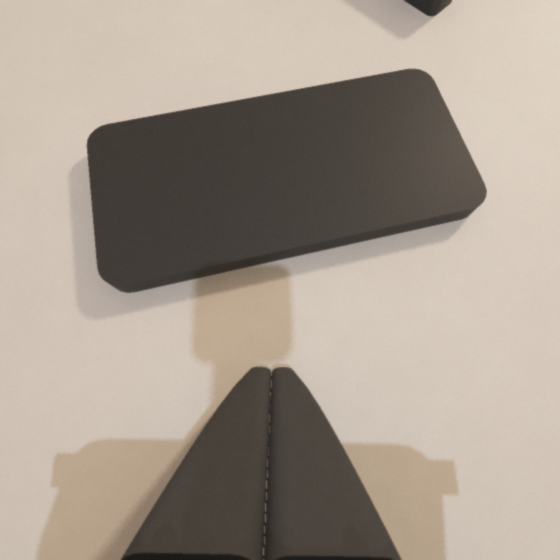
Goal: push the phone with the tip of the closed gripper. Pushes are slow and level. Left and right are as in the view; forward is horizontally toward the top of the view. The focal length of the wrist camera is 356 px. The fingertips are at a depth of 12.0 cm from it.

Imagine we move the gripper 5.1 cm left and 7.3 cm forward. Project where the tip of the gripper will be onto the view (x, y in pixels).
(145, 187)

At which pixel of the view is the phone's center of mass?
(282, 171)

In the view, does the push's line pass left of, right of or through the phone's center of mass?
Left of it

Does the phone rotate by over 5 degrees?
Yes.

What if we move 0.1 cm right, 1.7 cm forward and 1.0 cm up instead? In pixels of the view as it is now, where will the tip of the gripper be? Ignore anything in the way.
(275, 322)

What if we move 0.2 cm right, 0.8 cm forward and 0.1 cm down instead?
(278, 354)

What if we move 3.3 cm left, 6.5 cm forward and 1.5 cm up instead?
(177, 184)
